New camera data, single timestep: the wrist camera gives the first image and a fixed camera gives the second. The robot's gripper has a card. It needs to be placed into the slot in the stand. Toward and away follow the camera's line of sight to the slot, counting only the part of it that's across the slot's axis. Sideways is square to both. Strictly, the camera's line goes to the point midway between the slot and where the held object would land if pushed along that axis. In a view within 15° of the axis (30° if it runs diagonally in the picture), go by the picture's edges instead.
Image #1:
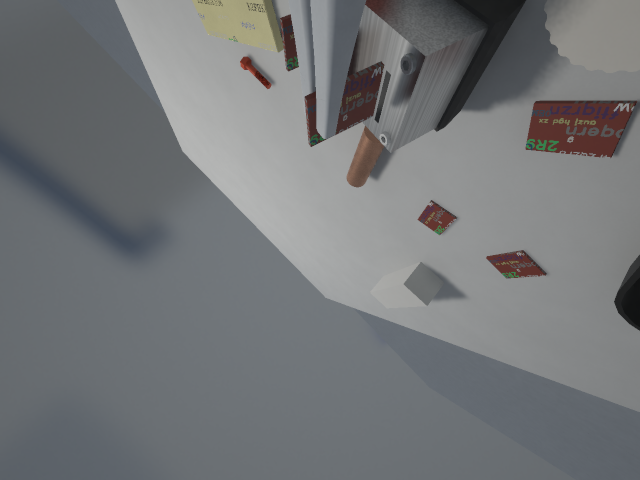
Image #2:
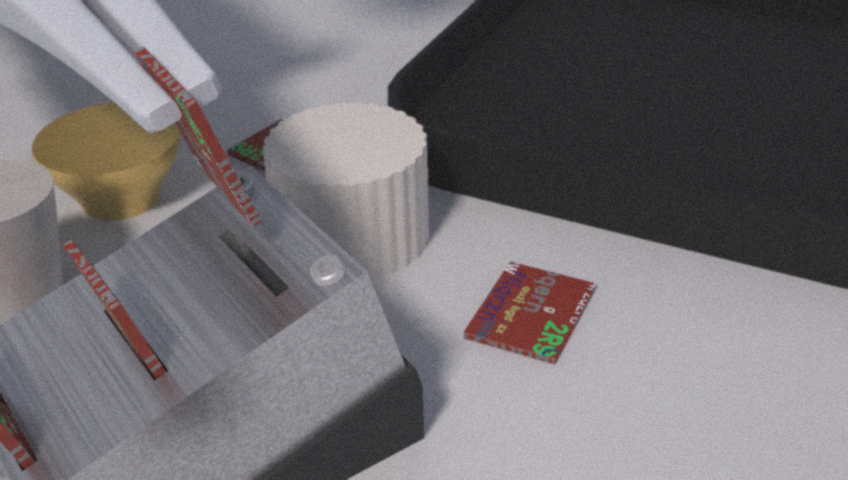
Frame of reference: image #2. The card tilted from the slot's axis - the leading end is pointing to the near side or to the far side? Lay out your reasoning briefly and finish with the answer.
If it were straight, the card would be seen about 53° from end-on
It's seen about 50° from end-on
Its tail end leans 53 - 50 = 3° to the near side, so its leading end points to the far side
Final answer: Far side
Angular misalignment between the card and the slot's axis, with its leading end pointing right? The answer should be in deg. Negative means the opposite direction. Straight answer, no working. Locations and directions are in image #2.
2
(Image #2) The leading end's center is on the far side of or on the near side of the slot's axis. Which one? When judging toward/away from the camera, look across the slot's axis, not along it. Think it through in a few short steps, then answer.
Image #2: leading end at [230, 194], slot at [252, 260]
Image #1: leading end at [377, 91], slot at [381, 99]
Let g be the gap along the axis, d the offset away from image #2's camera, and s the offset to the right in image #2
s ≈ 2.0 mm
In image #2 it looks 13.9 mm out along the axis: 0.76 g + 0.65 d = 13.9
In image #1 it looks 0.8 mm out along the axis: 0.82 g - 0.51 d - 0.27 s = 0.8
Solving: g = 8.6 mm, d = 11.3 mm
Final answer: Far side
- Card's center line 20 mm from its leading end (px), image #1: [334, 111]
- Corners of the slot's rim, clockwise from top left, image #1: [386, 70], [391, 74], [378, 123], [374, 119]
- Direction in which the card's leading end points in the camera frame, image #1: [0.86, -0.48, 0.15]
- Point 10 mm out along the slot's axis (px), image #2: [234, 225]
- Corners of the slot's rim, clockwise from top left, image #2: [218, 236], [230, 227], [289, 287], [276, 297]
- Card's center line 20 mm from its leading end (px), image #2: [190, 123]
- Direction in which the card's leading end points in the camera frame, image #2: [0.25, 0.64, 0.72]
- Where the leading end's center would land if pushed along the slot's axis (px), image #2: [245, 224]
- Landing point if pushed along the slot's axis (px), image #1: [394, 83]
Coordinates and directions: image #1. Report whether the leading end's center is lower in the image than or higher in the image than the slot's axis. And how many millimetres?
3.7 mm higher
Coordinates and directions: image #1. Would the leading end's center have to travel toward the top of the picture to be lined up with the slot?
No
